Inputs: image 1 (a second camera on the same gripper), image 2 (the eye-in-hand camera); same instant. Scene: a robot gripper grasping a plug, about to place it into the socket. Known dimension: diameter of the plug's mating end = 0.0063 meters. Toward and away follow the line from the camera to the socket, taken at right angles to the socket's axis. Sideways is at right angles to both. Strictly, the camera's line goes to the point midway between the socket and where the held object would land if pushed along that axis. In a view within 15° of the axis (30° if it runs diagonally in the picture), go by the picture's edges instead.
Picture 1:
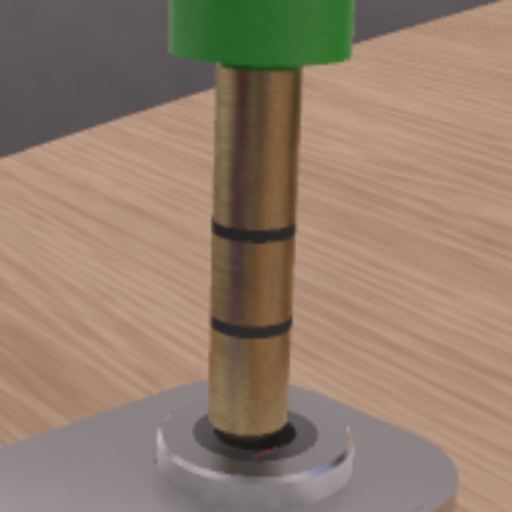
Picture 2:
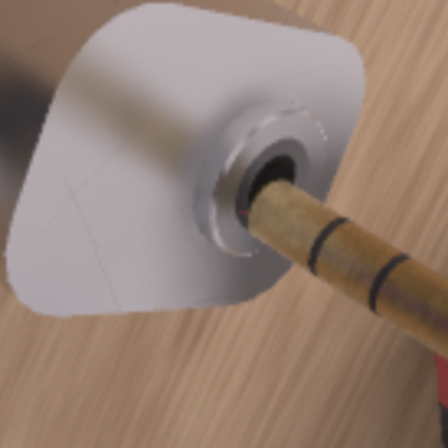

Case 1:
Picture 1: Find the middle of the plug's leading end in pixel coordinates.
(247, 428)
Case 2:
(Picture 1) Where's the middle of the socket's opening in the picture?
(255, 432)
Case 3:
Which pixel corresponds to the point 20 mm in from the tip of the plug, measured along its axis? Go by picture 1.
(255, 185)
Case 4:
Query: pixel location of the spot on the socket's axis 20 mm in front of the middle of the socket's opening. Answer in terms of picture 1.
(263, 198)
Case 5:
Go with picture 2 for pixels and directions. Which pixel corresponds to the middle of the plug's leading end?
(264, 204)
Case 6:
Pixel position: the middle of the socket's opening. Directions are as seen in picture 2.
(272, 184)
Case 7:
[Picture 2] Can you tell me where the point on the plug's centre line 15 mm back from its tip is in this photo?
(378, 276)
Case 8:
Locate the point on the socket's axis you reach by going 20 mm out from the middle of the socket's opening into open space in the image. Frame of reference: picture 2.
(425, 278)
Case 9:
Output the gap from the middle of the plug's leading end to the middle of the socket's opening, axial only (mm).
1.7
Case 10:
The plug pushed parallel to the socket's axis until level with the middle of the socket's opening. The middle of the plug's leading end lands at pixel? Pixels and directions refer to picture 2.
(252, 197)
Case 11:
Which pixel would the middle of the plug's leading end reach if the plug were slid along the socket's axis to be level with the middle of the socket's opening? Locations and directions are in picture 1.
(246, 446)
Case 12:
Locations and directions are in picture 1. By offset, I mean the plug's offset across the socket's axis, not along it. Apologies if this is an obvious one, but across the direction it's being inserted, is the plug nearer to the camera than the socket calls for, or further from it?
nearer
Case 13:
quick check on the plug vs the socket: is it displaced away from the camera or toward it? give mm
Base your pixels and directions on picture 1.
toward the camera, 2.7 mm
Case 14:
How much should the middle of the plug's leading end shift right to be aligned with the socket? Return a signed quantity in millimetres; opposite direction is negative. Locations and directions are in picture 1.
+0.7
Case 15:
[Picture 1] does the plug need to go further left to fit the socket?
no
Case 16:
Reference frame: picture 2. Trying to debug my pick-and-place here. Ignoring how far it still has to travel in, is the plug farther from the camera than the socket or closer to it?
Closer
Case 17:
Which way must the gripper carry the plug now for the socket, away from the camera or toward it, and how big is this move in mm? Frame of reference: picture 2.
Away from the camera, 1.8 mm.
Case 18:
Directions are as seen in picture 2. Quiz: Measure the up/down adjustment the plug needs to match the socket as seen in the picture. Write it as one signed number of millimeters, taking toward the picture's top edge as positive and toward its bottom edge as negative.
+2.1 mm
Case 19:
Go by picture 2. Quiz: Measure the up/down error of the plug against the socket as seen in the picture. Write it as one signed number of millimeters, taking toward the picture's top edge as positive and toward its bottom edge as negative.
-2.1 mm
